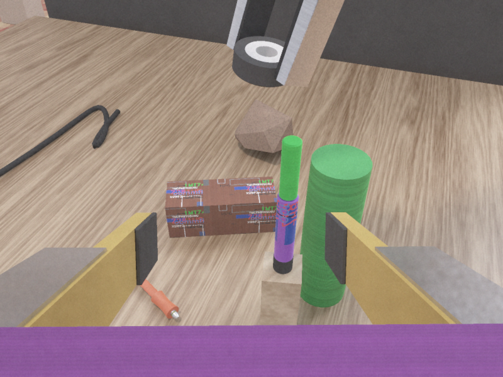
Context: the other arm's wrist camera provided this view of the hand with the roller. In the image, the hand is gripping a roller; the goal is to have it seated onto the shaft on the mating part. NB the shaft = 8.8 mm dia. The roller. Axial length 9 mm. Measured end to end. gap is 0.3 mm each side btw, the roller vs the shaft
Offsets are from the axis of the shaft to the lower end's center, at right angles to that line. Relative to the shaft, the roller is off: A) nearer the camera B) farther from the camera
B

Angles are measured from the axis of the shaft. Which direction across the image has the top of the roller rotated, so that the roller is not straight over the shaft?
Right

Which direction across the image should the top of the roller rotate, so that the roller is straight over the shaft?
Left

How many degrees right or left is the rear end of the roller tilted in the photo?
7° right.

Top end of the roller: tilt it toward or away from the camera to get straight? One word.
away

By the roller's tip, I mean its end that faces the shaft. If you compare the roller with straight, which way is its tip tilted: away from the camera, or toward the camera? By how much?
Away from the camera, 4 degrees

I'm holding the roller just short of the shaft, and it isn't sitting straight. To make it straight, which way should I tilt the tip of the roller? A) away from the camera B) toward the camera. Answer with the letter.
B

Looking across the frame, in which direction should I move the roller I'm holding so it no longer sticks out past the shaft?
To the right.
